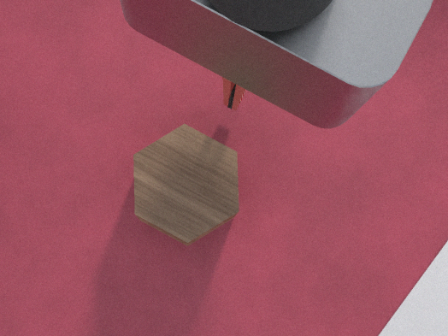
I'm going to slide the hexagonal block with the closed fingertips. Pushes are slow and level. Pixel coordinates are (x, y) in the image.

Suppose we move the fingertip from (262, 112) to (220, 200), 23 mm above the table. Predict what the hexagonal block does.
It slides, and turns clockwise by about 30° (seen from above).
